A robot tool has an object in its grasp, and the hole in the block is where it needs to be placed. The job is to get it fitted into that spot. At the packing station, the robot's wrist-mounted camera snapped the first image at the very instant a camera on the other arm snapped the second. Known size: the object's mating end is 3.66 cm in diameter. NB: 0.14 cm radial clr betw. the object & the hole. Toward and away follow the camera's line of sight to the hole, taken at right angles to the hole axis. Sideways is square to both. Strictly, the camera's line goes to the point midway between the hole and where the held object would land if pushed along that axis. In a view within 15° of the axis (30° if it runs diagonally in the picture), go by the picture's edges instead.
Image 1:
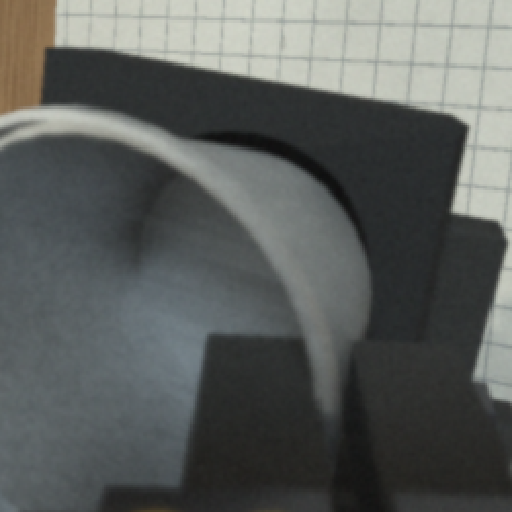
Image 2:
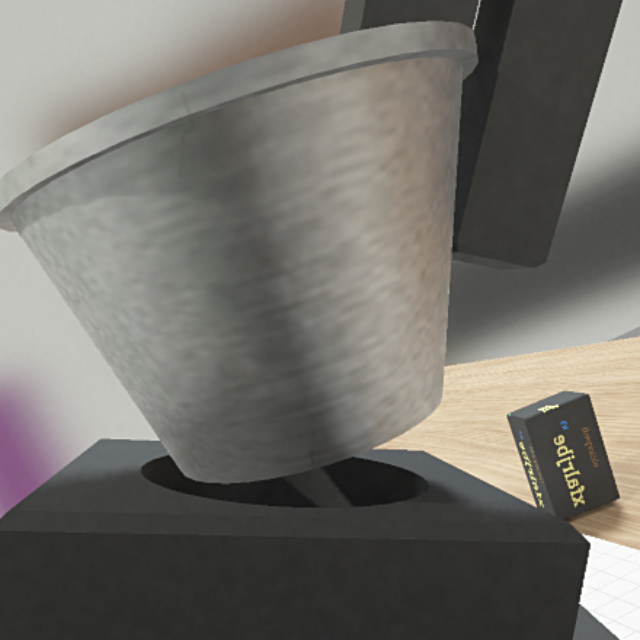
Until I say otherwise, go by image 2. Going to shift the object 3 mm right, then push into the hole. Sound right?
No. That move goes the wrong way. Tilt the object's rear end 19° right and 10° away from the camera, pivoting on its leading end. Shift the object 3 mm left. Then push it straight in.
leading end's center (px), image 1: [248, 280]
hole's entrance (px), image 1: [235, 266]
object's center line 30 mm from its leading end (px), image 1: [118, 359]
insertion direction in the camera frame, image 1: [0.02, -0.27, 0.96]
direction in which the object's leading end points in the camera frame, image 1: [0.38, -0.30, 0.88]
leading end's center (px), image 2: [306, 424]
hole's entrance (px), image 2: [284, 471]
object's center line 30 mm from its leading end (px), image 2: [240, 188]
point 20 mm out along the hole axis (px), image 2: [293, 322]
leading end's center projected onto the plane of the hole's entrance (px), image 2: [303, 472]
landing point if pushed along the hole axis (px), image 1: [253, 268]
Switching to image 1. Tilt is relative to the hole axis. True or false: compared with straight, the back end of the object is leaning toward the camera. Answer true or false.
false
